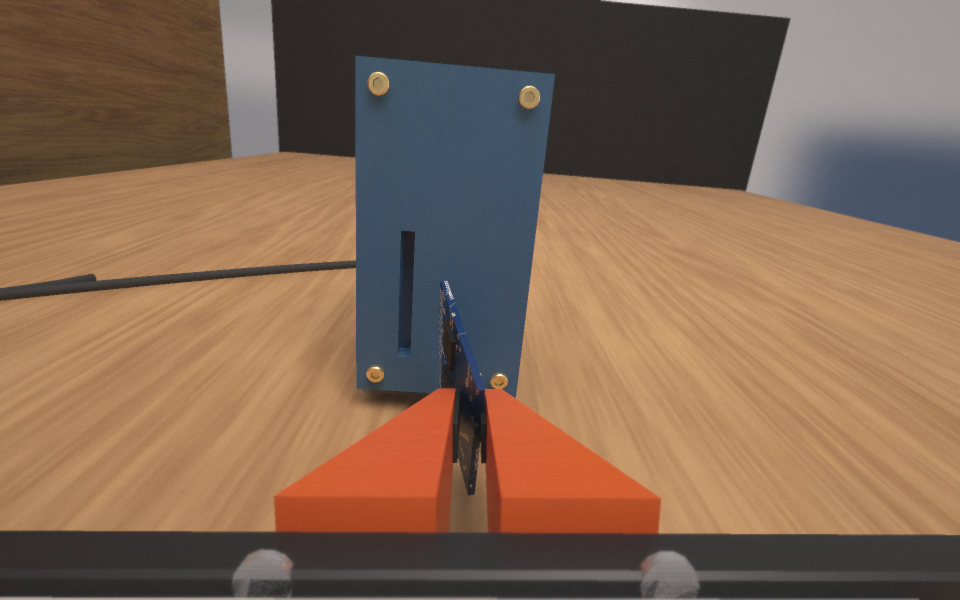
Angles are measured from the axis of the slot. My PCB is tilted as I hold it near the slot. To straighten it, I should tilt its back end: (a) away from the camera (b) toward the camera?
b

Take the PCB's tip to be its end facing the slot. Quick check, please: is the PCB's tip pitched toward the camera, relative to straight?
Yes

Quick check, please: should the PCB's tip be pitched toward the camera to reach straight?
No

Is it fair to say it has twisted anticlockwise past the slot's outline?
Yes

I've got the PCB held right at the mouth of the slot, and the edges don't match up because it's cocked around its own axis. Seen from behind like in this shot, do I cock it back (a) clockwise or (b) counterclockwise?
a

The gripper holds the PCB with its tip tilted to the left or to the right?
The tip is tilted to the left.

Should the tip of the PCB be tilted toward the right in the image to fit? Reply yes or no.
yes

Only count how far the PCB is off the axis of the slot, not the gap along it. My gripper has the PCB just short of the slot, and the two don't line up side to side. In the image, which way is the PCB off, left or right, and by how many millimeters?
Right, 11.4 mm

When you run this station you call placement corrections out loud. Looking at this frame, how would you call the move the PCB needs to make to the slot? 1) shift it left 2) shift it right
1

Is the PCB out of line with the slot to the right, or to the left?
right

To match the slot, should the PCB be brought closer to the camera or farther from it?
Closer

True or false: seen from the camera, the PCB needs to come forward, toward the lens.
True
